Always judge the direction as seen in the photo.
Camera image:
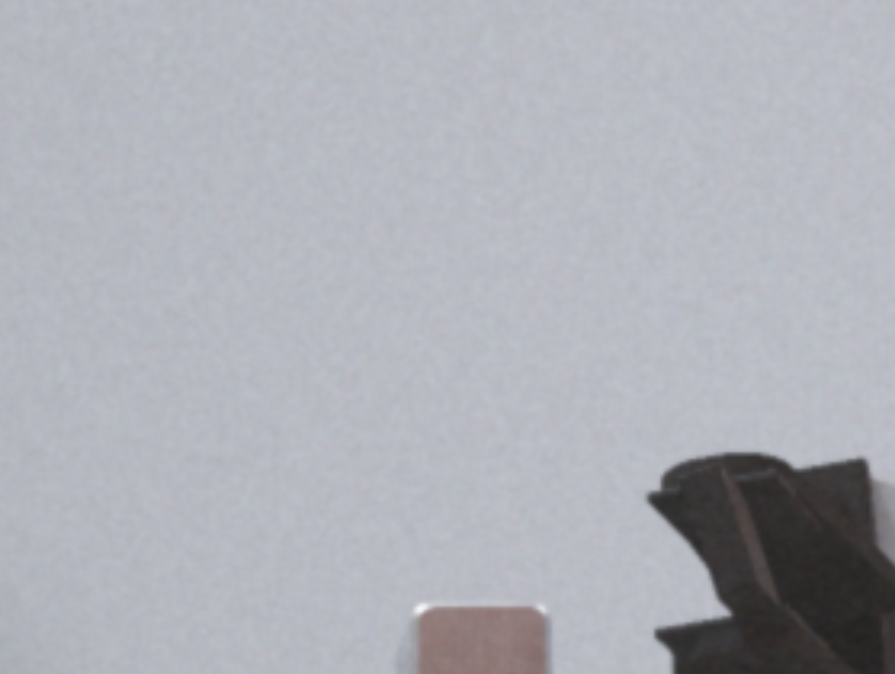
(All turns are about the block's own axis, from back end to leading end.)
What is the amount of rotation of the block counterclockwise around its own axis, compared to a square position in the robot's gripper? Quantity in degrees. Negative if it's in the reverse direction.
+12.9
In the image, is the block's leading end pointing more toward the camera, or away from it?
Toward
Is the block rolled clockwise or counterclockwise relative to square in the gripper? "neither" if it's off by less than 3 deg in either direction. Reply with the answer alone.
Counterclockwise
